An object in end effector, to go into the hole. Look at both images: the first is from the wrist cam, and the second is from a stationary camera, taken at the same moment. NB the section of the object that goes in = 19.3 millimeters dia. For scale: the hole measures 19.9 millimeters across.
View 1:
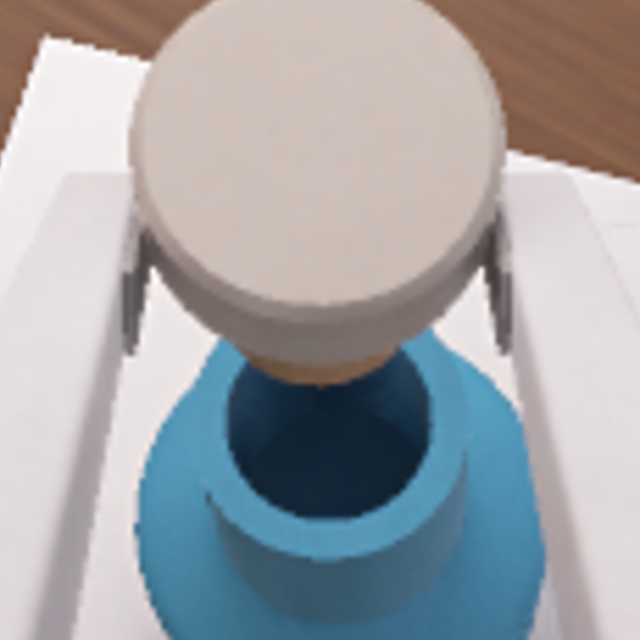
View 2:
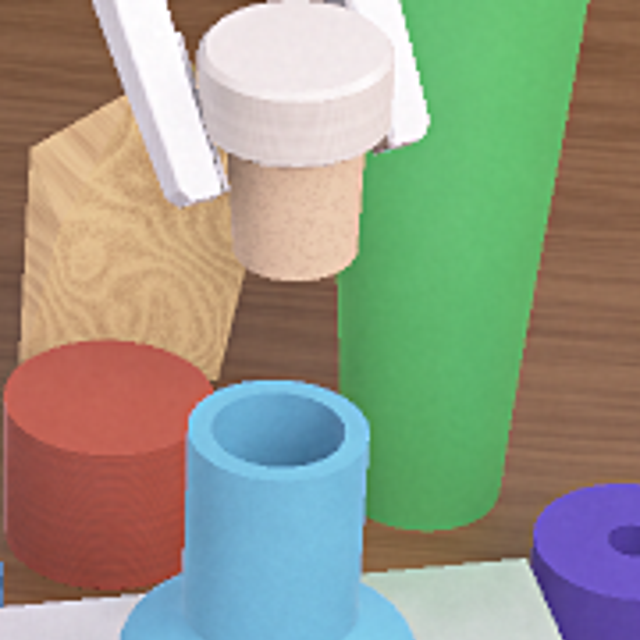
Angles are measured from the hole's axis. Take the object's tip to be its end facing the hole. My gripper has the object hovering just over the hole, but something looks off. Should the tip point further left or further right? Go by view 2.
Further left.
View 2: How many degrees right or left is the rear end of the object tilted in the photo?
2° left.
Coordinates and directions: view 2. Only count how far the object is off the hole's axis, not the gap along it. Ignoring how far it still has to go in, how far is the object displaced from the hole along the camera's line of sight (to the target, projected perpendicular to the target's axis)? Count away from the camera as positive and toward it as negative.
-2.4 mm
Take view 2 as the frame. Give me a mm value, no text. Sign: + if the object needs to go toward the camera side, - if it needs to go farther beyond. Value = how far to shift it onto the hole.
-2.4
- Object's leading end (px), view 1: (317, 283)
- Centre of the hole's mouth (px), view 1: (328, 419)
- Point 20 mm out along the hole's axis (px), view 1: (320, 358)
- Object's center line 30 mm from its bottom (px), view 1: (317, 149)
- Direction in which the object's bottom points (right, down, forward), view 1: [0.00, 0.37, 0.93]
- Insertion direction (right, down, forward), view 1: [0.04, 0.37, 0.93]
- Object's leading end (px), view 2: (295, 247)
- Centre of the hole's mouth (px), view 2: (278, 429)
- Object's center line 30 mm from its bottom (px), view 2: (296, 60)
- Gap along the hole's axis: 32.6 mm
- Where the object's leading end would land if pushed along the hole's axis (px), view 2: (285, 439)
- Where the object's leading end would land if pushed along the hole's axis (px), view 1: (331, 392)
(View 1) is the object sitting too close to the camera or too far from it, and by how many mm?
too far from the camera, 2.6 mm
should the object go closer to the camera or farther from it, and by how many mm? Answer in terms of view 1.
closer to the camera, 2.6 mm
